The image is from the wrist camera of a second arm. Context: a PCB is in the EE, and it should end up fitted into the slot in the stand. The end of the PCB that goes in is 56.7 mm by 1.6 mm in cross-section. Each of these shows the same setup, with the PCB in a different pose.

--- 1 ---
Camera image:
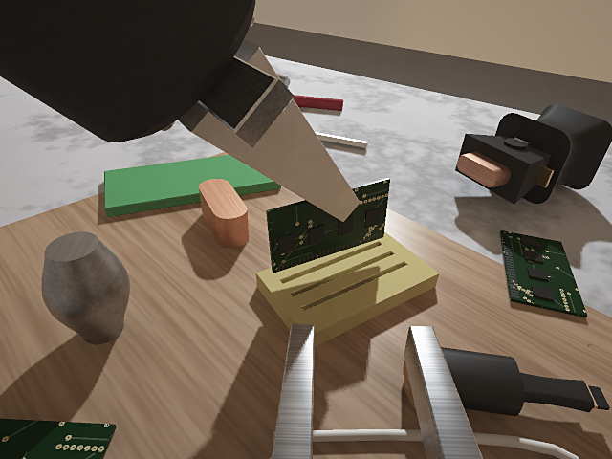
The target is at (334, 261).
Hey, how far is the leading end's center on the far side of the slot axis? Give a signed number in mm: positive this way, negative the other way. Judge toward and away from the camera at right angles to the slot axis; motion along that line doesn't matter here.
-3.8
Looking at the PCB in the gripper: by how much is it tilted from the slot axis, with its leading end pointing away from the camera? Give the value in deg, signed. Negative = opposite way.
1
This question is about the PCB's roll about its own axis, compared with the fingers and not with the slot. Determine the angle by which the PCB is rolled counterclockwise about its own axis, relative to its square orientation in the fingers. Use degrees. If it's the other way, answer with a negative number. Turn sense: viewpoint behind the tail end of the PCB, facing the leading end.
-7
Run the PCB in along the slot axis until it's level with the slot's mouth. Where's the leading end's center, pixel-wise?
(329, 265)

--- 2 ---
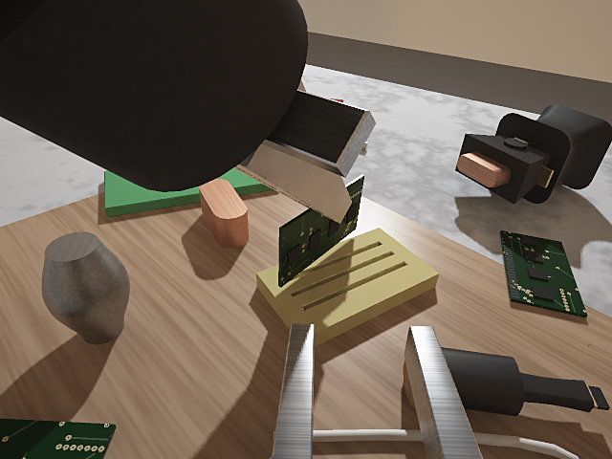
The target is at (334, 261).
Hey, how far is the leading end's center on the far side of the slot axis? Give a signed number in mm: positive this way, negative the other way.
0.0
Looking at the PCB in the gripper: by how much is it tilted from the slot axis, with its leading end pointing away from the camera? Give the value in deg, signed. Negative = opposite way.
2
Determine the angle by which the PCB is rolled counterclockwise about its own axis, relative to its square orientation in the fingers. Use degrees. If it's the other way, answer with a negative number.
0
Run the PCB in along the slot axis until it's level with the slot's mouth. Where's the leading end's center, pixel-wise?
(320, 259)

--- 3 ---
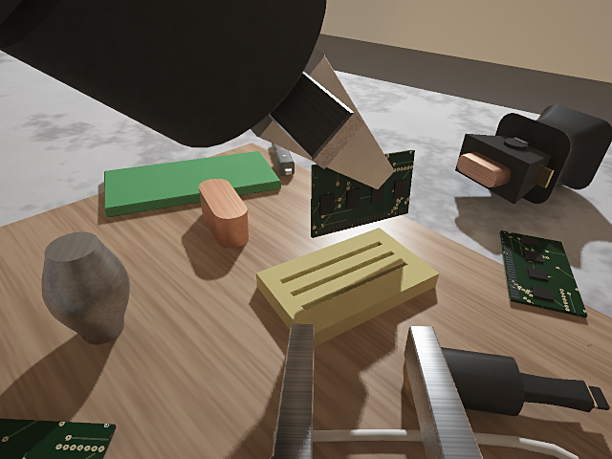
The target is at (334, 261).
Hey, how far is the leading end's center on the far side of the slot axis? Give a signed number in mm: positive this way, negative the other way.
8.6
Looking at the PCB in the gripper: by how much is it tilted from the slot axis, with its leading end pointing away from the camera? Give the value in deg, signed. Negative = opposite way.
-12
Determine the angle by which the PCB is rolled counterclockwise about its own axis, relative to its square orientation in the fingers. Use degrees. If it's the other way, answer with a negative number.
-2
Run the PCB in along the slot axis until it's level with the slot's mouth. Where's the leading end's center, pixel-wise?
(358, 252)
